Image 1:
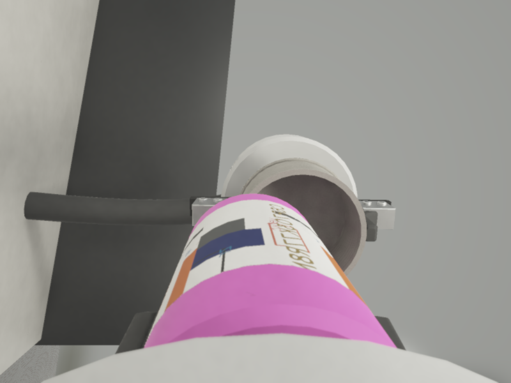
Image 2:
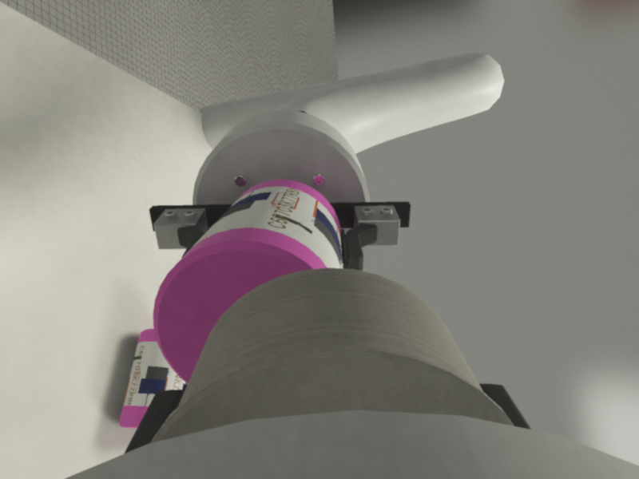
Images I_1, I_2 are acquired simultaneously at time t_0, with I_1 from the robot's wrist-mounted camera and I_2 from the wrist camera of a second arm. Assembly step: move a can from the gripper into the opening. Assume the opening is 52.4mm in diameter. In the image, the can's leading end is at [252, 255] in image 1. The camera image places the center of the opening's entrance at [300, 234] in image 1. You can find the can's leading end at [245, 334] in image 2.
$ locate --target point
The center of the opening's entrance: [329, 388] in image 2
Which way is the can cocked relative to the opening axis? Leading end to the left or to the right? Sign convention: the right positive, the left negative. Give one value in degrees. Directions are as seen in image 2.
-3
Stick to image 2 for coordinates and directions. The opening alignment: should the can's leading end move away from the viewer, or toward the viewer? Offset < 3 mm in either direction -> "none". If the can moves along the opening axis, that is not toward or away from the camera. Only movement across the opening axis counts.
none
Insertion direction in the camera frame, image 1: [0.00, -0.20, 0.98]
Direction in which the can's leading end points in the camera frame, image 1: [-0.05, -0.20, 0.98]
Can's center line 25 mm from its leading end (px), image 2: [262, 291]
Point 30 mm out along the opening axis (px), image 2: [325, 319]
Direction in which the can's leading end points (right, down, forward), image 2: [-0.04, 0.32, -0.95]
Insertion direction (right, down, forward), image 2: [0.01, 0.33, -0.95]
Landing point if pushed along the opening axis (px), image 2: [232, 378]
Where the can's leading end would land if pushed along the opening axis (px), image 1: [252, 239]
